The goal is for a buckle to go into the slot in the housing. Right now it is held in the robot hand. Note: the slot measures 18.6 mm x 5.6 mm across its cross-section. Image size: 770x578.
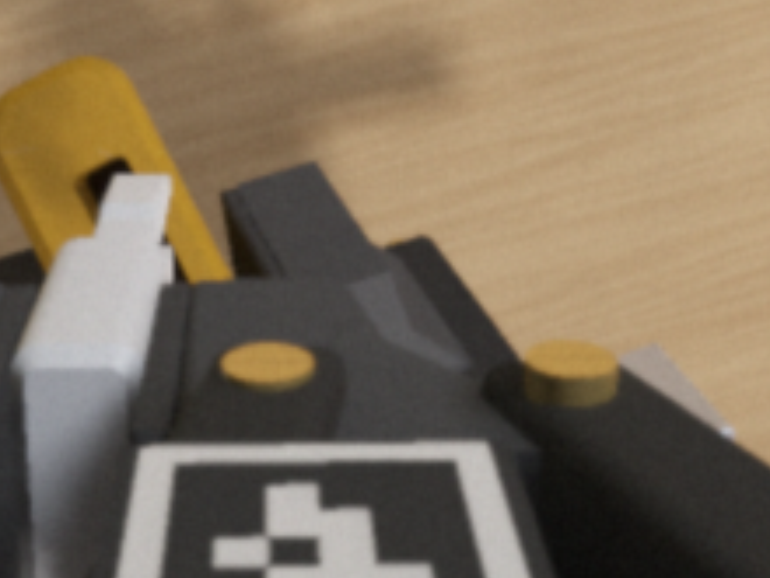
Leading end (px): (144, 264)
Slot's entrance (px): (142, 254)
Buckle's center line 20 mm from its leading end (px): (121, 361)
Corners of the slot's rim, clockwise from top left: (69, 178), (123, 151), (215, 329), (161, 358)
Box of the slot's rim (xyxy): [69, 151, 215, 358]
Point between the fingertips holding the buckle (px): (106, 441)
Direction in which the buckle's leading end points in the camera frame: [0.00, -0.23, 0.97]
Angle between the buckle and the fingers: 0 degrees

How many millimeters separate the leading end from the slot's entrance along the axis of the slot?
Can't tell exactly from nearly end-on: roughly 0 to 14 mm. A side view would settle it.
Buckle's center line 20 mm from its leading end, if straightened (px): (142, 284)
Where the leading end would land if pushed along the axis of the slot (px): (145, 256)
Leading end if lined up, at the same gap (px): (141, 262)

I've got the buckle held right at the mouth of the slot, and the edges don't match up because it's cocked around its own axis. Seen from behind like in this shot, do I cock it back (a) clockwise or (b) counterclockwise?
b

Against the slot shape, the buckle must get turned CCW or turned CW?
CCW

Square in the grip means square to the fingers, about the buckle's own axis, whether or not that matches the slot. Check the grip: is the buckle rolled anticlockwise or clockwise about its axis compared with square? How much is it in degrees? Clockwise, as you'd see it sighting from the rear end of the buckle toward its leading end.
0 degrees

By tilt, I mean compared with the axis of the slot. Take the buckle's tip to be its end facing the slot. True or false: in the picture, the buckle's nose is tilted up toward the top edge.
True

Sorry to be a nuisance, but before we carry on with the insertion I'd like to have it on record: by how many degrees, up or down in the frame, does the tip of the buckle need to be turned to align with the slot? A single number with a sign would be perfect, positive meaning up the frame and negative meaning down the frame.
-16°

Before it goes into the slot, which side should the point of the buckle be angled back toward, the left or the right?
It should be angled back toward the left.

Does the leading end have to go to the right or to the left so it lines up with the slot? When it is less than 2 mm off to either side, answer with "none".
none

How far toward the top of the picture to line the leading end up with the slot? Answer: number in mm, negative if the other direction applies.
0
